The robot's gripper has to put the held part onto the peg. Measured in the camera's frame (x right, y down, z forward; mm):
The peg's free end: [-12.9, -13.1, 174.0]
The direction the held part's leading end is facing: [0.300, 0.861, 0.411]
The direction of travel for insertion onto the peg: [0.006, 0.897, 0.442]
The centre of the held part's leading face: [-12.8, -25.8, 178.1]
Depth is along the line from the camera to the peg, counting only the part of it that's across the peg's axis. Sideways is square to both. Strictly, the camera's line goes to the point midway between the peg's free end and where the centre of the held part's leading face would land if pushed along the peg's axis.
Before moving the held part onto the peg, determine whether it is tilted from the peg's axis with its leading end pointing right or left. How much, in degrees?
17.0 degrees right

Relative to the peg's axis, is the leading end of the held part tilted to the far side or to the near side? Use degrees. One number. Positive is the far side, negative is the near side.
-2.1

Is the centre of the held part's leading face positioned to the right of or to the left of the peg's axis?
Right

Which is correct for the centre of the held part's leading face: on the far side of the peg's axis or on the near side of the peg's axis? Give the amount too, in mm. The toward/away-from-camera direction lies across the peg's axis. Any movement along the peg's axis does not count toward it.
9 mm to the far side
